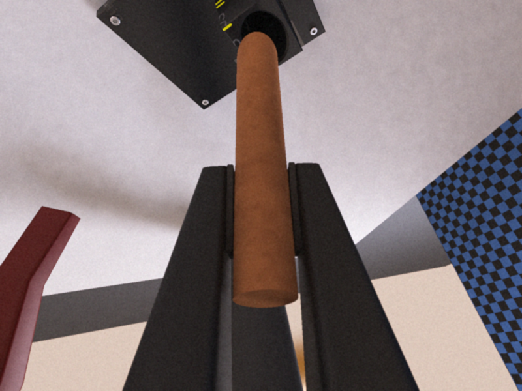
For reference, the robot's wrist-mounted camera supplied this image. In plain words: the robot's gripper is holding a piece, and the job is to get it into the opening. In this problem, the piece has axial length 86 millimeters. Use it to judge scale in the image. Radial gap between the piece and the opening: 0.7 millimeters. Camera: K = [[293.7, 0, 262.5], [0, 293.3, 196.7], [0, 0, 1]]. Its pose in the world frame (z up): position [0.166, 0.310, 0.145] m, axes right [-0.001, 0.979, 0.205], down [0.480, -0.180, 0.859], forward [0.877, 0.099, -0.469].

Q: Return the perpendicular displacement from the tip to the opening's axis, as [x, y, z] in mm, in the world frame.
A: [0.0, 5.4, 0.0]
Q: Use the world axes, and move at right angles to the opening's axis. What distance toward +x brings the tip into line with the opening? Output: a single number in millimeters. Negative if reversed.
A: 0.0
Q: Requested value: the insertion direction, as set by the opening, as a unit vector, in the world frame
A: [0.00, 0.00, -1.00]
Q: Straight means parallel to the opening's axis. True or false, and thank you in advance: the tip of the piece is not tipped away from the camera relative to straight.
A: False
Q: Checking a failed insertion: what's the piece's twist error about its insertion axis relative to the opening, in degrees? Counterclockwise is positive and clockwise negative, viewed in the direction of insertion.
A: -29°
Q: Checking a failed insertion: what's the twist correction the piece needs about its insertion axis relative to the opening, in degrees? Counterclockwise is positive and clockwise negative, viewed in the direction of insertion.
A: 29°
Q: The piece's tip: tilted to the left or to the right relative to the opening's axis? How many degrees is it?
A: Right, 9°
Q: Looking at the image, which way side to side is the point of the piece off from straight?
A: Right
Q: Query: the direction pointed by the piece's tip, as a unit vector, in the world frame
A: [0.01, 0.17, -0.98]
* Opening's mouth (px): (265, 40)
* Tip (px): (257, 60)
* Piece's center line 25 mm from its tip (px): (259, 109)
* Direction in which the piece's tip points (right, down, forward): [-0.03, -0.87, 0.49]
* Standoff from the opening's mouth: 11.4 mm
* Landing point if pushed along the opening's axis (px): (251, 42)
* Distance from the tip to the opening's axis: 5.4 mm
